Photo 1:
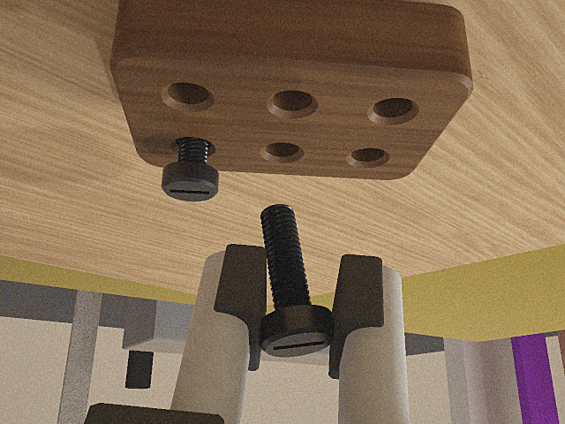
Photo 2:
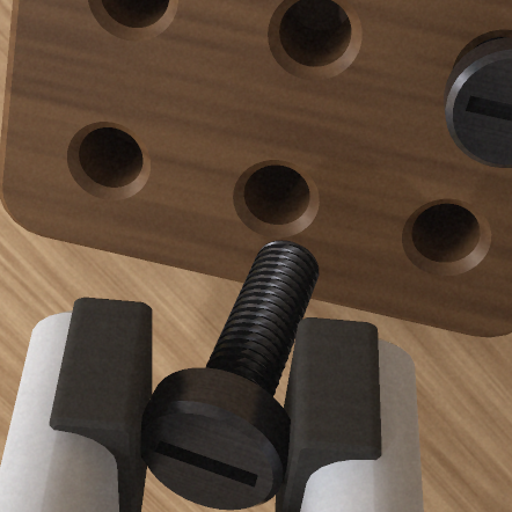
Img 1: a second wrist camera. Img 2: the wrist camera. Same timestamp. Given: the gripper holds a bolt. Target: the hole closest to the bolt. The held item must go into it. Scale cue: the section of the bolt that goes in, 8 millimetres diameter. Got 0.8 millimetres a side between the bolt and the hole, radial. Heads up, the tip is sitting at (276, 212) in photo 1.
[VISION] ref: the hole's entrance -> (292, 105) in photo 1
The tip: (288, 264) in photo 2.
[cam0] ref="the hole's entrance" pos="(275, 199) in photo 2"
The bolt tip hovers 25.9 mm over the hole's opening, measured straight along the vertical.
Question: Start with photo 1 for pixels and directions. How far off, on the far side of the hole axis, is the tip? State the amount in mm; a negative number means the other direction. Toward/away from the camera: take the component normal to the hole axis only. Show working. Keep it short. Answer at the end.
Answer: Photo 1: tip at (276, 212), hole at (292, 105)
Photo 2: tip at (288, 264), hole at (275, 199)
Let g be the gap along the axis, d the offset away from photo 1's camera, and s the offset to the right in photo 1
s ≈ -3.3 mm
In photo 1 it looks 24.2 mm out along the axis: 0.84 g + 0.54 d + 0.01 s = 24.2
In photo 2 it looks 7.3 mm out along the axis: 0.44 g - 0.89 d + 0.07 s = 7.3
Solving: g = 26.0 mm, d = 4.4 mm
So: 4.4

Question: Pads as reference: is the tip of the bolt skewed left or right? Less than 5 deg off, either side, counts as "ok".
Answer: Left

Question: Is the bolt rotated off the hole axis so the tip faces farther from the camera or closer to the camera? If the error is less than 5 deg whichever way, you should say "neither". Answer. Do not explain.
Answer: Farther

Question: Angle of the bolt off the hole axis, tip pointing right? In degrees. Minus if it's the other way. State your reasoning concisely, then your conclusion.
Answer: Tip at (276, 212)
30 mm back along its center line: (298, 338)
If it were straight, that would be at (274, 346)
The difference has a component of 23.2 px right
At about 4.9 px/mm, that's 23.2 / 4.9 = 4.7 mm
Its tail end leans asin(4.7 / 30) = 9° that way, so its tip points left
So: -9
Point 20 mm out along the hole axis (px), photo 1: (291, 181)
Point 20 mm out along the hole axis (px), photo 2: (261, 268)
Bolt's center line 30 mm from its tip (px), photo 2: (210, 451)
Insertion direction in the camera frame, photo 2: [0.16, -0.46, 0.87]
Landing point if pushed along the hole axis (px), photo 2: (302, 174)
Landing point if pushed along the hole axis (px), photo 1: (278, 114)
